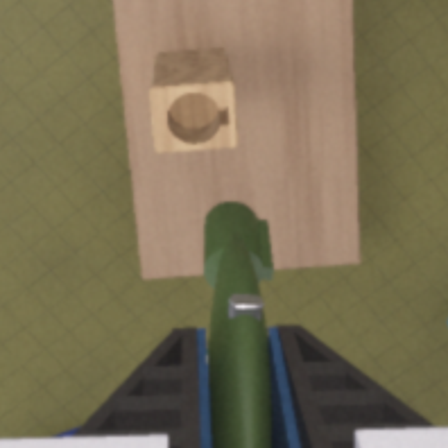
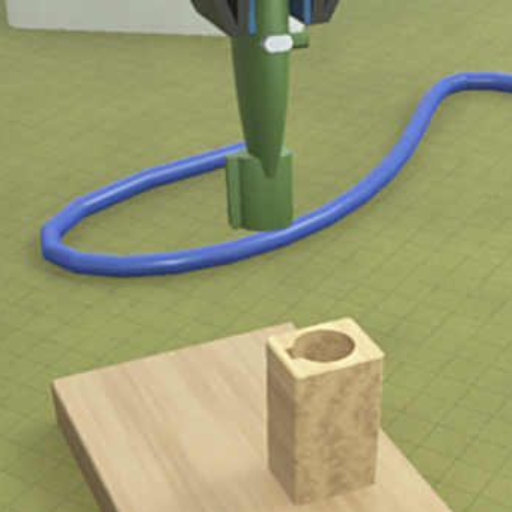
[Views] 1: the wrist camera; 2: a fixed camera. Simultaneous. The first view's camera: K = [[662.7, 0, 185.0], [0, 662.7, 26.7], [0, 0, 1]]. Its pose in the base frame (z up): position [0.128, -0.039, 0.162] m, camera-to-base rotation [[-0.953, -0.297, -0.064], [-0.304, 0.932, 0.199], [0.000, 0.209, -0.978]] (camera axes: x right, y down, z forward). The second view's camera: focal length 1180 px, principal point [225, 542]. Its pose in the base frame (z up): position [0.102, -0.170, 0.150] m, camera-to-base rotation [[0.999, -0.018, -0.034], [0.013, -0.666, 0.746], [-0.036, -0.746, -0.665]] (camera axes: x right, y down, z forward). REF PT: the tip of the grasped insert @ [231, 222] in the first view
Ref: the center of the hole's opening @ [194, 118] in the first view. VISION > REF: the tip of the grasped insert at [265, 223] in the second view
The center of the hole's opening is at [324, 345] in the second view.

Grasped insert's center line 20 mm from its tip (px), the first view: [235, 312]
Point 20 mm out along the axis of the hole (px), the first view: [195, 160]
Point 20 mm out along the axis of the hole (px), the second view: [326, 238]
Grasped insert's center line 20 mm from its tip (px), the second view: [261, 98]
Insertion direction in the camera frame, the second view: [0.04, 0.75, 0.67]
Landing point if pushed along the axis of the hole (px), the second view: [267, 316]
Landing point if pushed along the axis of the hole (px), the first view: [225, 177]

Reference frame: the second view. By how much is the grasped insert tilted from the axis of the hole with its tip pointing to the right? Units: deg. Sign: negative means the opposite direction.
1

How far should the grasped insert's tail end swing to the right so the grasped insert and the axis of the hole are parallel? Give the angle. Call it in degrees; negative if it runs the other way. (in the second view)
1

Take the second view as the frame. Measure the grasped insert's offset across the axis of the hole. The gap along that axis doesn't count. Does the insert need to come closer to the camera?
Yes.

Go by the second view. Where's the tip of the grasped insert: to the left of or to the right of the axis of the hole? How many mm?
9.9 mm left

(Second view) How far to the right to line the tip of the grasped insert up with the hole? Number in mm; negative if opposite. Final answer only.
9.9

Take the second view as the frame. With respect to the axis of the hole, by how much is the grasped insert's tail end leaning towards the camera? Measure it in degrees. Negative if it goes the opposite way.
-10

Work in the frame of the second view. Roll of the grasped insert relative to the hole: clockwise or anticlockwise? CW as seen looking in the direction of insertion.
Clockwise

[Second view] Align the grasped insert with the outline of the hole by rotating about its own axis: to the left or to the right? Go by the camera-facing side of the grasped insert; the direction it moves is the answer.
Right

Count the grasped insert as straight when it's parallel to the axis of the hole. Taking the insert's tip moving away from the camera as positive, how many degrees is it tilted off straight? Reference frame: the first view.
-10°

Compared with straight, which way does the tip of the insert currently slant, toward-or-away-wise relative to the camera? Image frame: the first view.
Toward the camera
